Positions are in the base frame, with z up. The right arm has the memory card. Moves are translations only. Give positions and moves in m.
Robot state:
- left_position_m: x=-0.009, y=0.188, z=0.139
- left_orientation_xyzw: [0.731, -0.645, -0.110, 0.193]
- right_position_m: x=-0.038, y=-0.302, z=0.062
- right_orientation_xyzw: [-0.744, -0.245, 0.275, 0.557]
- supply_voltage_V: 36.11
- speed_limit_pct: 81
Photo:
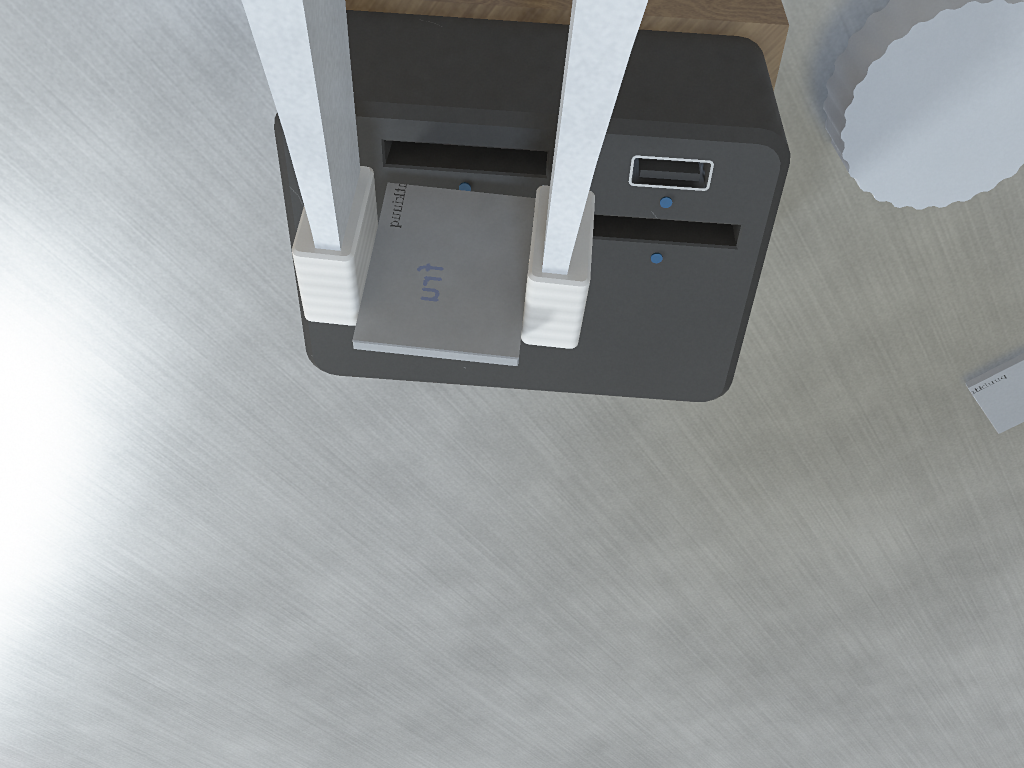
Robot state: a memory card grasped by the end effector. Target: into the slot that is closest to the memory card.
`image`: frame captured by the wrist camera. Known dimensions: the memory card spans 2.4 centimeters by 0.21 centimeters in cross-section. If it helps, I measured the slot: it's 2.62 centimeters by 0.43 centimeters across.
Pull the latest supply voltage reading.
36.11 V
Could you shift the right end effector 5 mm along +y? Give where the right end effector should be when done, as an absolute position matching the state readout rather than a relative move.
x=-0.038, y=-0.297, z=0.062
